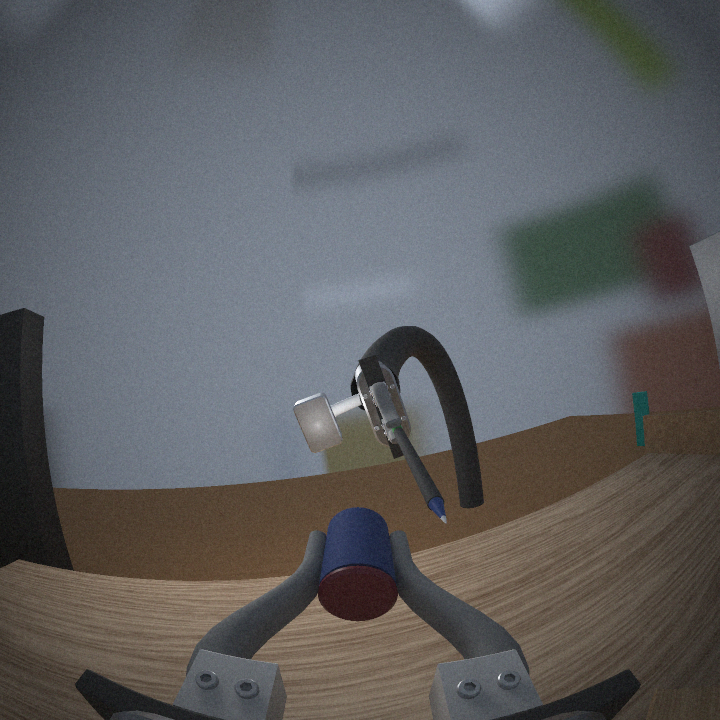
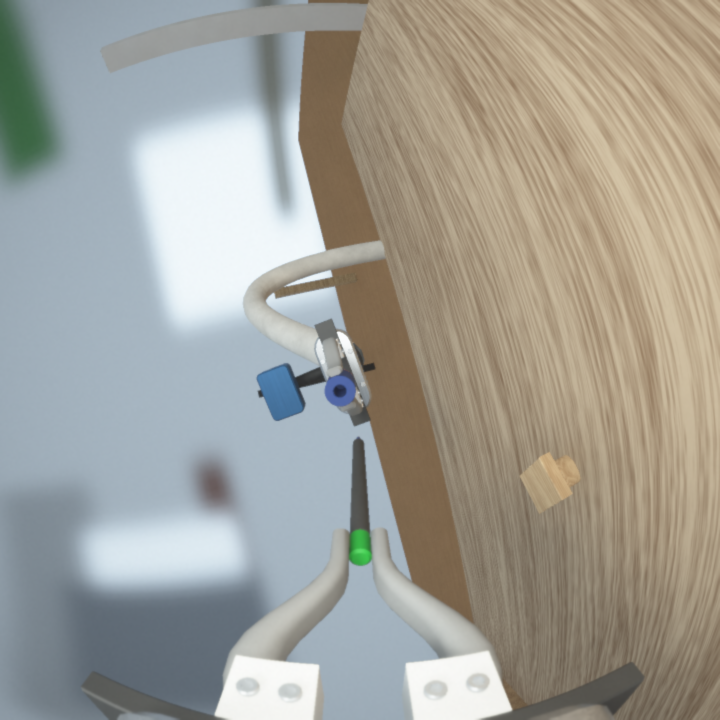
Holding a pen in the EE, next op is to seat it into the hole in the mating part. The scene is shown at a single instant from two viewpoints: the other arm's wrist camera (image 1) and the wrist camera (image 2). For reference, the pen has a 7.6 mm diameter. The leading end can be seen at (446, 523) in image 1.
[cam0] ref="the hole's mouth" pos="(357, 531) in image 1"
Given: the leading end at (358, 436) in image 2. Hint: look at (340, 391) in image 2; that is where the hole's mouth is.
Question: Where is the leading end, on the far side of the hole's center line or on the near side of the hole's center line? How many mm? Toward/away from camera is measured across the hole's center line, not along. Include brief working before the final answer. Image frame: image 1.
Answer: Leading end at (446, 523), hole at (357, 531)
Gap along the axis ≈ 4.6 mm
Pushed straight in, it lands at (448, 529)
Its miss has a component of 18.4 px to the far side
Scale that way ≈ 2.16 px/mm
Offset = 18.4 / 2.16 = 8.5 mm
Answer: Far side, 8.5 mm
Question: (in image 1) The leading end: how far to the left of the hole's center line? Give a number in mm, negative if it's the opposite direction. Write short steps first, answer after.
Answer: Leading end at (446, 523), hole at (357, 531)
Gap along the axis ≈ 4.6 mm
Pushed straight in, it lands at (448, 529)
Its miss has a component of 89.8 px right
Scale that way ≈ 2.74 px/mm
Offset = 89.8 / 2.74 = 32.8 mm
Answer: -32.8
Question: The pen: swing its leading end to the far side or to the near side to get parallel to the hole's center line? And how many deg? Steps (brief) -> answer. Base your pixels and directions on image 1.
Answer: Leading end at (446, 523)
50 mm back along its center line: (420, 473)
If it were straight, that would be at (423, 474)
The difference has a component of 1.8 px to the near side
At about 1.7 px/mm, that's 1.8 / 1.7 = 1.1 mm
Its tail end leans asin(1.1 / 50) = 1° that way, so its leading end points to the far side
Answer: Near side, 1°
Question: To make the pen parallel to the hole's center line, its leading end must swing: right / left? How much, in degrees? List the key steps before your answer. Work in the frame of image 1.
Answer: Leading end at (446, 523)
50 mm back along its center line: (420, 473)
If it were straight, that would be at (423, 474)
The difference has a component of 2.8 px left
At about 1.92 px/mm, that's 2.8 / 1.92 = 1.5 mm
Its tail end leans asin(1.5 / 50) = 2° that way, so its leading end points right
Answer: Left, 2°
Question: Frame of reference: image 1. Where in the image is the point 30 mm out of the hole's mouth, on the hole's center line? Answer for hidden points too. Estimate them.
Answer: (357, 496)
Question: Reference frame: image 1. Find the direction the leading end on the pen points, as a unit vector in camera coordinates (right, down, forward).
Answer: [0.03, 0.06, -1.00]
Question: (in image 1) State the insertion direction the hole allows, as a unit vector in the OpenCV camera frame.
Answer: [0.00, 0.04, -1.00]
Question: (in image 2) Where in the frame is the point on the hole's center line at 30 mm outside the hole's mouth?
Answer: (338, 401)
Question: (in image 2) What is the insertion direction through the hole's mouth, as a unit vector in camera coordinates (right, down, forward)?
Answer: [-0.03, -0.08, 1.00]
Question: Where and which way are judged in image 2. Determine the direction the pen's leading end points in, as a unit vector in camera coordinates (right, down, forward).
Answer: [0.00, -0.05, 1.00]
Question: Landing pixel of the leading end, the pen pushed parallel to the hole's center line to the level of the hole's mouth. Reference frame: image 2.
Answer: (358, 434)
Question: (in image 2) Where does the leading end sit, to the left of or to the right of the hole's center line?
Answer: Right
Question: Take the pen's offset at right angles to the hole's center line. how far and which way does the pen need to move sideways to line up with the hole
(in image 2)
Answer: 12.4 mm left
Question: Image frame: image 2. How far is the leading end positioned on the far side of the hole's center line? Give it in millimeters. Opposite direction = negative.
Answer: 31.5
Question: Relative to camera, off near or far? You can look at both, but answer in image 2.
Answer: Far
